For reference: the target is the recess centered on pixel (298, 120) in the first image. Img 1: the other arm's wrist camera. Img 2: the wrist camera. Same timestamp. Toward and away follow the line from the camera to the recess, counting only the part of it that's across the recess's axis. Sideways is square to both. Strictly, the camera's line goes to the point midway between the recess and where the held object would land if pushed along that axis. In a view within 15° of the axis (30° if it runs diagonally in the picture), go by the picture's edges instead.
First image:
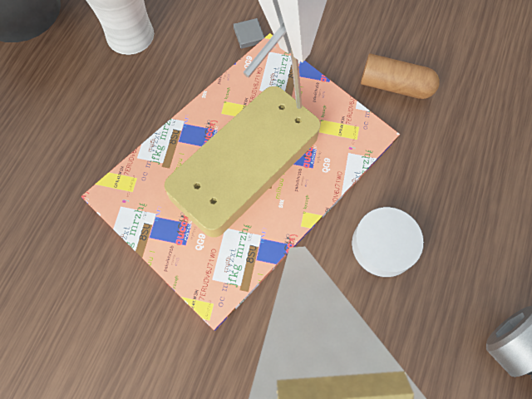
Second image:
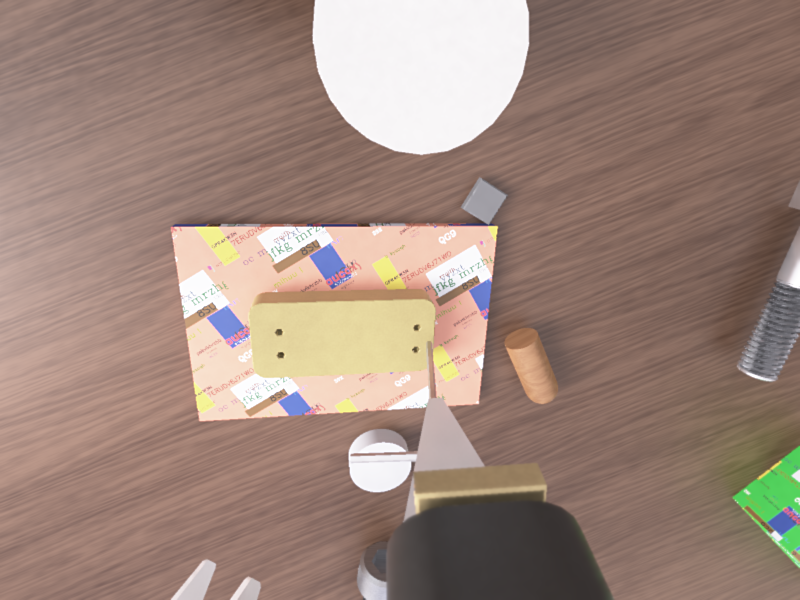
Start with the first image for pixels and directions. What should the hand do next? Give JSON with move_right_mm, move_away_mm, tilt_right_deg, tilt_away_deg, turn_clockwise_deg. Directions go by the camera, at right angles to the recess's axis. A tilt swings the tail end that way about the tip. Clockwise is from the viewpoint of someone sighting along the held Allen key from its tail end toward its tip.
{"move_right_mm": 0.4, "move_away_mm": -6.9, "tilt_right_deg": 6, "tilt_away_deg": 8, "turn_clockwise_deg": 5}
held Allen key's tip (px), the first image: (299, 106)
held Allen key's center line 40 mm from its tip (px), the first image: (295, 69)
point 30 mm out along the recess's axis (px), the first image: (303, 87)
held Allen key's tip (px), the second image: (428, 343)
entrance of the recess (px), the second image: (416, 349)
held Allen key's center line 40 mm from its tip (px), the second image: (432, 390)
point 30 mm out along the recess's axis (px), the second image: (429, 383)
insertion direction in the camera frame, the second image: [-0.15, -0.37, 0.92]
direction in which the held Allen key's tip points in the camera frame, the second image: [0.02, -0.36, 0.93]
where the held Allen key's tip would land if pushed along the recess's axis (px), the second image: (428, 341)
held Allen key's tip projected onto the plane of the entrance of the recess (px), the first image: (299, 108)
